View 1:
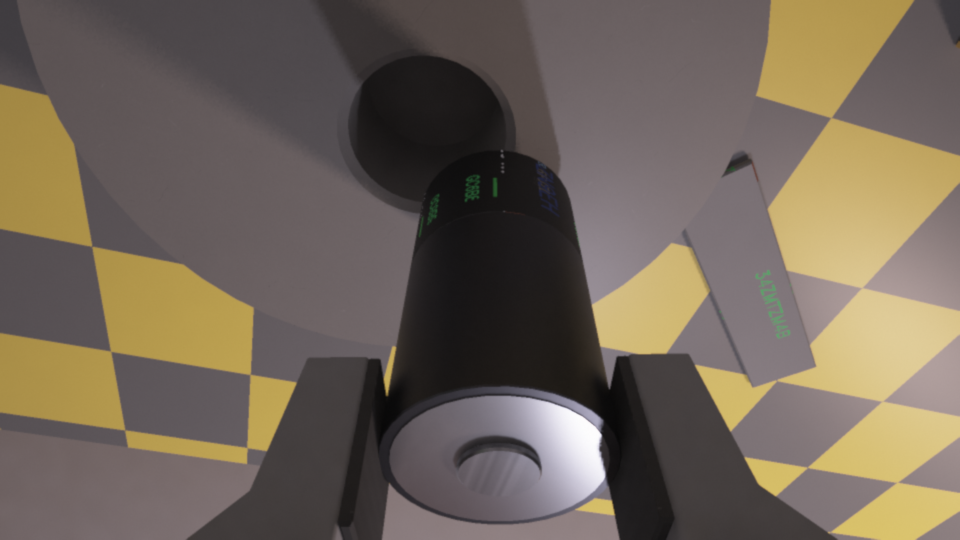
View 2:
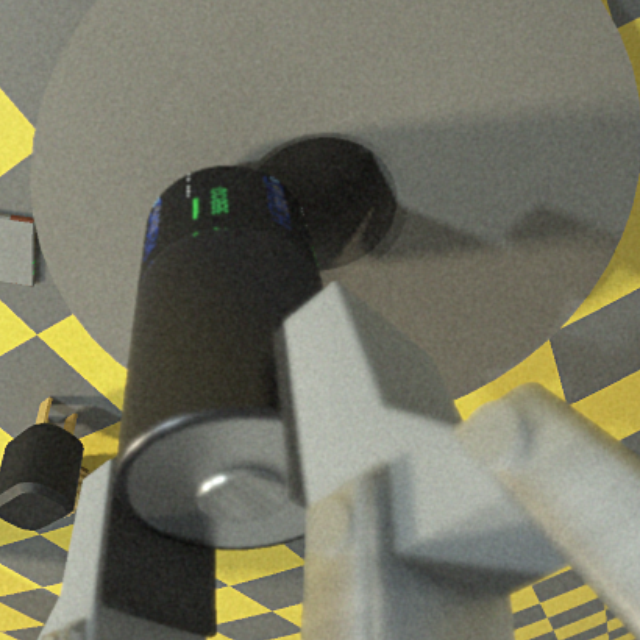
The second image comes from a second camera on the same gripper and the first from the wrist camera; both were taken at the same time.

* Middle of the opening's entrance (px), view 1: (427, 139)
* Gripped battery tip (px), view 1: (496, 217)
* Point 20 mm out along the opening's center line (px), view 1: (420, 187)
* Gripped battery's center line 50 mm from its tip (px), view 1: (498, 400)
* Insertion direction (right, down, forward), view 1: [-0.01, -0.63, 0.78]
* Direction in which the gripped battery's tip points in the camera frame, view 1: [0.02, -0.62, 0.78]
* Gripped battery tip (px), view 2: (226, 237)
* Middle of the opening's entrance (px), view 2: (323, 213)
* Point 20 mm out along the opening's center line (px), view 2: (338, 268)
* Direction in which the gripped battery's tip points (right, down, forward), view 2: [-0.03, -0.61, 0.79]
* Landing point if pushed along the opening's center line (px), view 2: (225, 217)
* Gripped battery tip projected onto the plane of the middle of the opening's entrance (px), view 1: (495, 199)
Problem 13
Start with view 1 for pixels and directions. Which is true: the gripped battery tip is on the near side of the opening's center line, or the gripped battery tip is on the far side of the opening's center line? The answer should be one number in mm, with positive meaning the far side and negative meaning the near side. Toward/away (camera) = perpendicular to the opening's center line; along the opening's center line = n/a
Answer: 14.3
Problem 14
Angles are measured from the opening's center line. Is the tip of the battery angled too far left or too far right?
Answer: Too far right
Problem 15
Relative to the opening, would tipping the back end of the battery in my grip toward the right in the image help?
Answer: Yes
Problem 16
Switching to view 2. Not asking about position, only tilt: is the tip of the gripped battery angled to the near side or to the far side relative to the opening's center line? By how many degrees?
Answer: Far side, 1°
